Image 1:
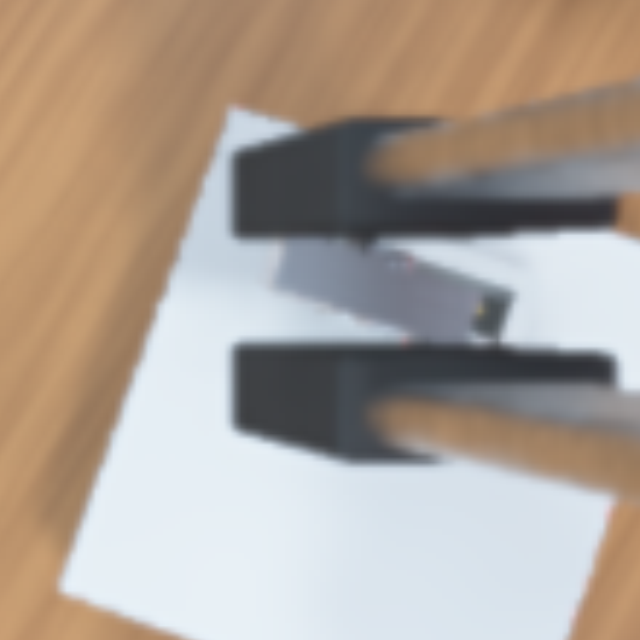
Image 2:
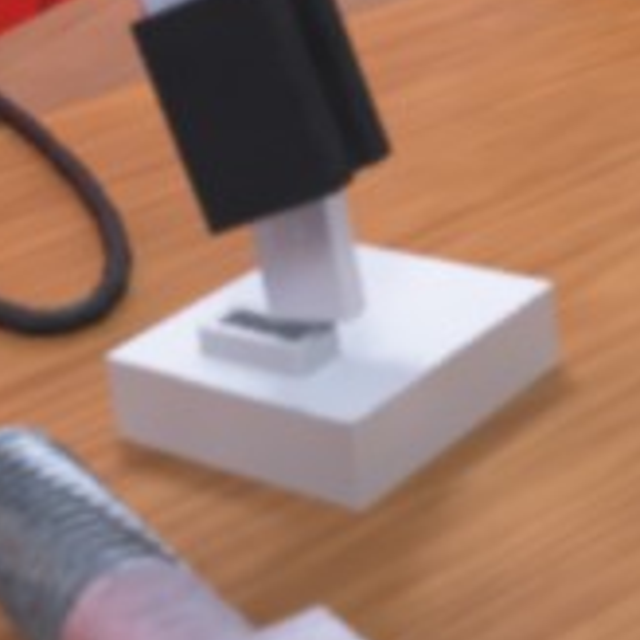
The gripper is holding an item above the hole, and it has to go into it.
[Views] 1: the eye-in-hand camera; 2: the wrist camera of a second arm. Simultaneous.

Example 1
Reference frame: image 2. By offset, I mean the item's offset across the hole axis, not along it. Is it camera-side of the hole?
Yes.
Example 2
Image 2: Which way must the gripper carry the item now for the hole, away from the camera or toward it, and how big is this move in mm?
Away from the camera, 3 mm.
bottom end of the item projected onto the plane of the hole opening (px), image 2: (320, 326)
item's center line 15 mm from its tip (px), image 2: (297, 215)
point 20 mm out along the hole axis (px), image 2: (248, 194)
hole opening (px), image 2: (265, 324)
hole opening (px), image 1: (428, 290)
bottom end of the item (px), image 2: (319, 317)
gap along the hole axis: 1 mm
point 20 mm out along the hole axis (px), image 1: (434, 262)
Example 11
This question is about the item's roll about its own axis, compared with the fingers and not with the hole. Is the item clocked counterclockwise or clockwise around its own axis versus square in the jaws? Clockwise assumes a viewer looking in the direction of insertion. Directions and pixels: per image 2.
clockwise
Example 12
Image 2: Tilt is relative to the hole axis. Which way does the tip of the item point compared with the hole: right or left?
Right
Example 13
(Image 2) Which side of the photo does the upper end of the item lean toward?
The left.
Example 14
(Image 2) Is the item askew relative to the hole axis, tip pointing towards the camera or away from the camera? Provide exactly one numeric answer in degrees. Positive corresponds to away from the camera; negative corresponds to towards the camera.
-9.4
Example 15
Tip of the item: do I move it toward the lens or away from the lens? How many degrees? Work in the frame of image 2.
Away from the lens, 9.4°
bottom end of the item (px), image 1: (339, 290)
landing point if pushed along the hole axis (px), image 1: (339, 292)
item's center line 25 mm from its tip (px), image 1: (376, 290)
